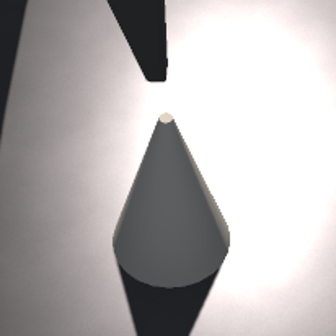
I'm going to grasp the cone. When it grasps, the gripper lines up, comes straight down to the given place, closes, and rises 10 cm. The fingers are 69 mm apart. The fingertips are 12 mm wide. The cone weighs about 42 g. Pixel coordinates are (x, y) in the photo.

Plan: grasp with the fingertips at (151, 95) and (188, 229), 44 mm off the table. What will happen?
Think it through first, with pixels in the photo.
Way in: clear.
The fingers overlap it by 27 mm from their tips.
Width at the pads: 21 mm
Once gripped, the pads press on it about 15° from head-on.
Weight: about 42 g
Center of mass: (170, 207), 1 mm horizontally from the middle of where it's gripped
The pads can hold that.
Answer: It's held firmly, and lifts cleanly.
